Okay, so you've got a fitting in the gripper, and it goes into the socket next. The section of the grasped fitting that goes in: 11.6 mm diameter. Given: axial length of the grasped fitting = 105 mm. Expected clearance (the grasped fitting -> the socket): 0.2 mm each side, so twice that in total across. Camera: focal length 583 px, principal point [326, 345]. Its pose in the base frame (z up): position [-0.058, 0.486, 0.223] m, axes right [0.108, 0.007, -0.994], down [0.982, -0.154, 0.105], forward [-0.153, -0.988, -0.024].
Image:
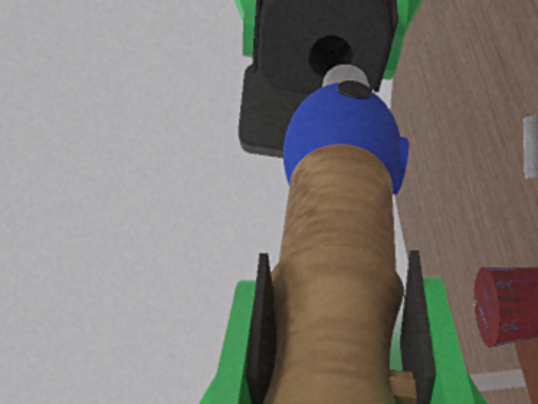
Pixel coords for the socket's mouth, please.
[331, 59]
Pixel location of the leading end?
[345, 86]
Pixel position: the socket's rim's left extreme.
[309, 59]
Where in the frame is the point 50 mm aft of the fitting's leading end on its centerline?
[340, 208]
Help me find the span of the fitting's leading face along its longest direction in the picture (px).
44 px
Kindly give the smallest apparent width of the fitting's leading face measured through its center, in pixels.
43 px
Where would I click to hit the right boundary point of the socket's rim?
[353, 58]
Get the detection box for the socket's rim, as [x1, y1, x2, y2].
[309, 36, 353, 80]
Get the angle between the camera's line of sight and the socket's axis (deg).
27°
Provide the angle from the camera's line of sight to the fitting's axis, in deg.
26°
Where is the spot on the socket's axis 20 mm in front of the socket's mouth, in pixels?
[331, 99]
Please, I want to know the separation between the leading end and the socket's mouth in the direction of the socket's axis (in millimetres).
17.5 mm
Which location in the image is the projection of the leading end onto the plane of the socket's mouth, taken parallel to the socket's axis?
[344, 52]
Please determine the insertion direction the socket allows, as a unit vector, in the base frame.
[-0.88, -0.47, -0.10]
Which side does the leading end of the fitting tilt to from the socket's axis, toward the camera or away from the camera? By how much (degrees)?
away, 4°
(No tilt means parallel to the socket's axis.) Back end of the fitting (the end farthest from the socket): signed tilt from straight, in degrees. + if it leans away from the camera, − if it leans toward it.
-4°
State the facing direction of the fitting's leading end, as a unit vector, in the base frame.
[-0.84, -0.52, -0.14]
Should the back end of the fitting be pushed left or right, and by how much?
Right, 2°
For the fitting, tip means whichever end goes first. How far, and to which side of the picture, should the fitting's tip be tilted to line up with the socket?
2° to the left
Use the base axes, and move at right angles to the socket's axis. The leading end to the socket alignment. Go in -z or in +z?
+z
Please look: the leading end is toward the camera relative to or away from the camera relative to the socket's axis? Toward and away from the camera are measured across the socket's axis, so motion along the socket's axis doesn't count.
toward
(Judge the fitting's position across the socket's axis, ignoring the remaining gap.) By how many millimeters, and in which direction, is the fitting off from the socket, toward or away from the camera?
1.7 mm toward the camera
